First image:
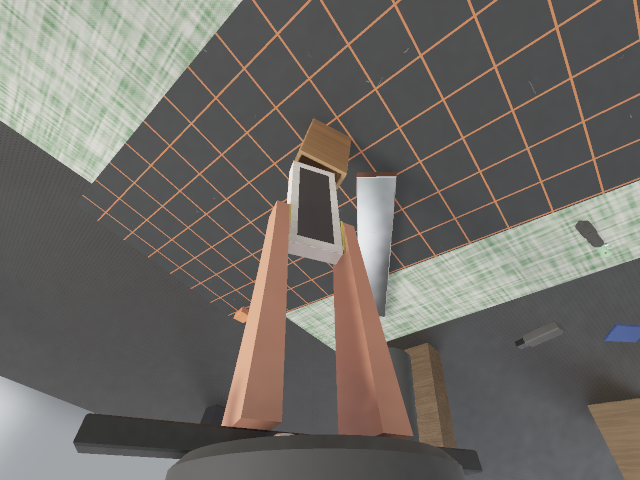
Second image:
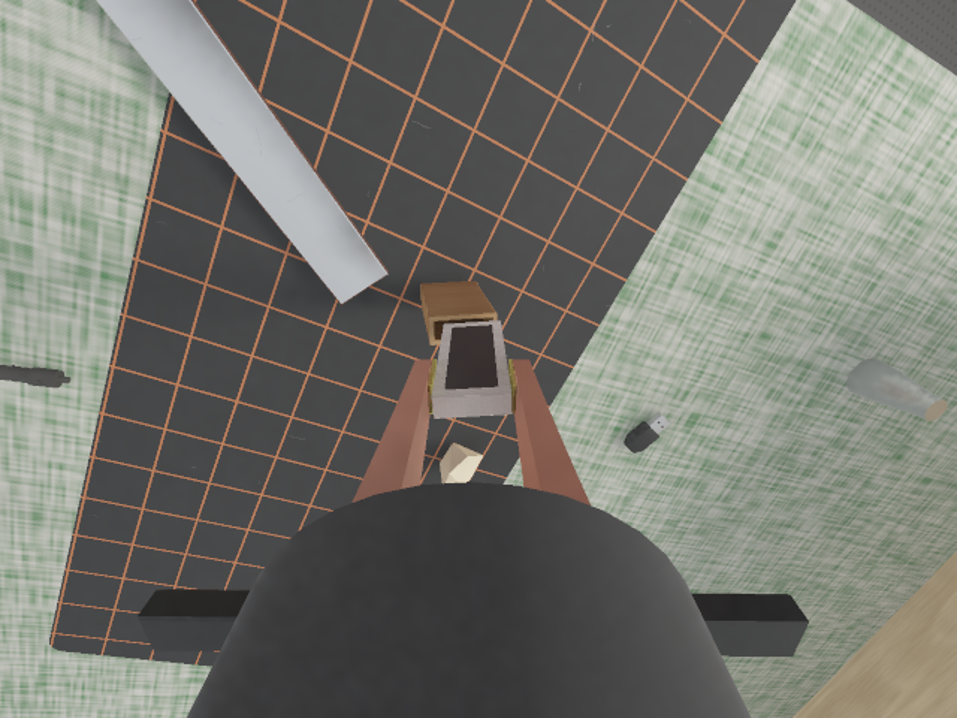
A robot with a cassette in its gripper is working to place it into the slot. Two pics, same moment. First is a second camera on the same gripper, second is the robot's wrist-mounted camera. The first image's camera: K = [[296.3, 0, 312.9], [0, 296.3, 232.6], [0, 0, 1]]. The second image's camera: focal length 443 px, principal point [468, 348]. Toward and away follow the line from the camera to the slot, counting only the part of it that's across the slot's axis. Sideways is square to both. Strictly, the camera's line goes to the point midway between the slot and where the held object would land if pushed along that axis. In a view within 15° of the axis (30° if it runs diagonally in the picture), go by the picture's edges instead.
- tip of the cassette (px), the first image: [312, 172]
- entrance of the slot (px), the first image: [318, 171]
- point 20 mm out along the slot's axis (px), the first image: [314, 187]
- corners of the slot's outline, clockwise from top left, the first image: [301, 154], [341, 174], [334, 186], [296, 167]
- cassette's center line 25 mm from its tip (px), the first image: [312, 197]
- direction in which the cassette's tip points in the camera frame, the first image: [-0.01, -0.70, 0.71]
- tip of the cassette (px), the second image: [472, 330]
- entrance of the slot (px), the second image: [463, 329]
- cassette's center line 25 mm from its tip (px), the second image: [472, 352]
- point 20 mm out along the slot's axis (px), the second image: [470, 346]
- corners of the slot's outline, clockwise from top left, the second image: [434, 321], [492, 318], [491, 336], [434, 340]
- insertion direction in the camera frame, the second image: [-0.17, -0.41, 0.90]
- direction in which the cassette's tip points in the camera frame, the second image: [0.01, -0.42, 0.91]
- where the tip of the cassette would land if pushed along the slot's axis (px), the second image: [471, 327]
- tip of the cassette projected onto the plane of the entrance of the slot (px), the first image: [313, 169]

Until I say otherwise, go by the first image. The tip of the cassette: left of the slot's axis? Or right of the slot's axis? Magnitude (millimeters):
3.8 mm left

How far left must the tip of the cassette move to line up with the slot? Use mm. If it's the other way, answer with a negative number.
-3.8

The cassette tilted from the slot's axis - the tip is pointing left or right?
left

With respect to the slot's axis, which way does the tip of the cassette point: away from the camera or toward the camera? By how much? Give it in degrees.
2 degrees toward

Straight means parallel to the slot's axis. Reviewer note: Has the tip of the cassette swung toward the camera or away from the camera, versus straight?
The tip has swung 2° toward the camera.

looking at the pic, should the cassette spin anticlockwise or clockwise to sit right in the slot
clockwise

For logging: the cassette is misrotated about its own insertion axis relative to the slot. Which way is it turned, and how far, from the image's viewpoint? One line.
counterclockwise 4 degrees

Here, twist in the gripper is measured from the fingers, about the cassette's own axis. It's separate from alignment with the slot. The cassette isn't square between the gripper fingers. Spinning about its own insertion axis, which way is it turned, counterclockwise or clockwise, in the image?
counterclockwise

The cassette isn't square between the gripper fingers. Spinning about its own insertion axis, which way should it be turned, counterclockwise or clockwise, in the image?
clockwise
